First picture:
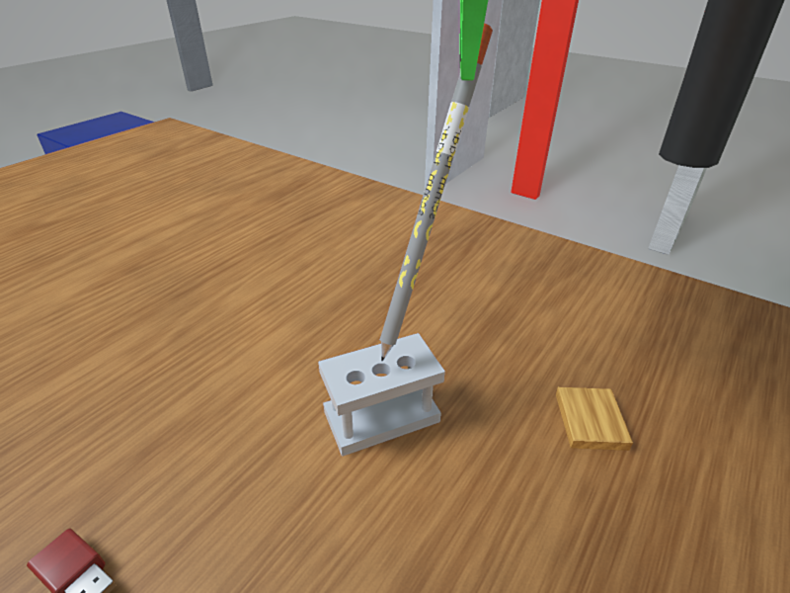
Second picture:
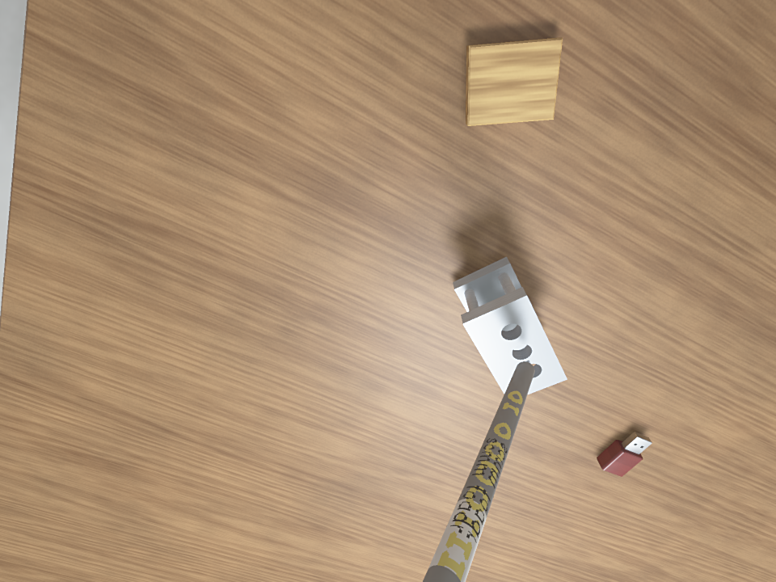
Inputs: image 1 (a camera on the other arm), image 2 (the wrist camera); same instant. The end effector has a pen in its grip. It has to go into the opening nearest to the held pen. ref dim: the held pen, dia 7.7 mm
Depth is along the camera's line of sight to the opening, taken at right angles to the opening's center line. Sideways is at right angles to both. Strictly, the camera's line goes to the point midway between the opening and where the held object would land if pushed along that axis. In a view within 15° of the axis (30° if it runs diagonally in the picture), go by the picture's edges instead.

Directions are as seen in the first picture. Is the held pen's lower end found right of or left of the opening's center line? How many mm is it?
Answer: 0.4 mm right

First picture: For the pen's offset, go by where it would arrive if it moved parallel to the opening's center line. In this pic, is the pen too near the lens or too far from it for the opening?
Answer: Too near

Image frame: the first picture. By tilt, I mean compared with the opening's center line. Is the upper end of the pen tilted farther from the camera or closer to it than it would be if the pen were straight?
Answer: farther

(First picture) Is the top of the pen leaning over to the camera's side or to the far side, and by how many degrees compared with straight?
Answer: To the far side, 24 degrees.
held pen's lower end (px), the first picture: (382, 361)
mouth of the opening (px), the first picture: (381, 369)
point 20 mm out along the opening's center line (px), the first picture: (380, 338)
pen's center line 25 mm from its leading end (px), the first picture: (397, 310)
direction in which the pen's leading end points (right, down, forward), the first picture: [-0.28, 0.93, 0.22]
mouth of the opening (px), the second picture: (522, 352)
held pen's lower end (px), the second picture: (528, 361)
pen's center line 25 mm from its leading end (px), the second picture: (519, 386)
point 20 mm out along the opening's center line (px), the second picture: (534, 382)
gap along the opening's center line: 6.9 mm
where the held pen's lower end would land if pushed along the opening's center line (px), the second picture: (524, 351)
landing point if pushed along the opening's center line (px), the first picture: (382, 371)
